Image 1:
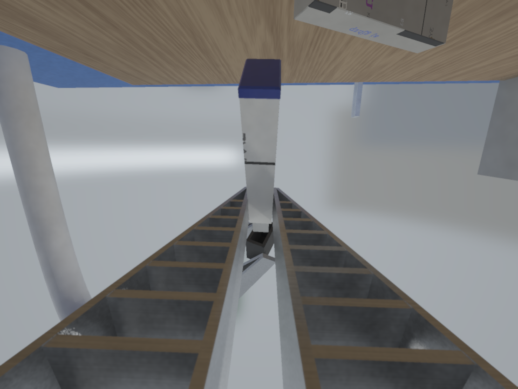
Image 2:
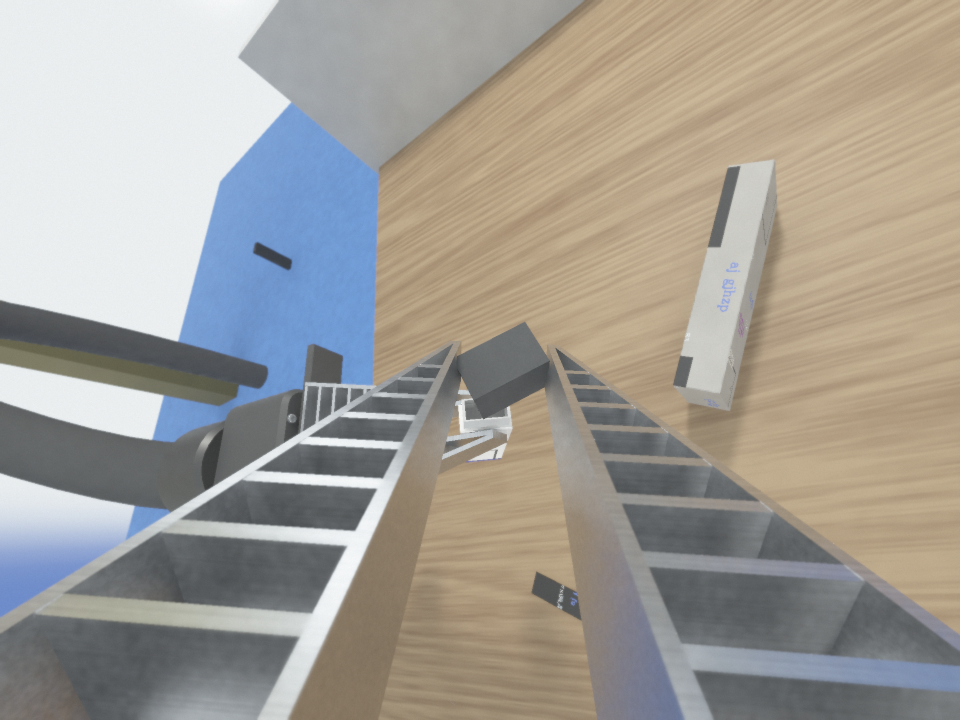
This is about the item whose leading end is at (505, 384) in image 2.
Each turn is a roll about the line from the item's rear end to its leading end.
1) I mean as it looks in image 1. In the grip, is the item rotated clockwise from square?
Yes

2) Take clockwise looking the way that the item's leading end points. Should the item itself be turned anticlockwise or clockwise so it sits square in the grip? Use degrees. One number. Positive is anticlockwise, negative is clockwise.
-30.0
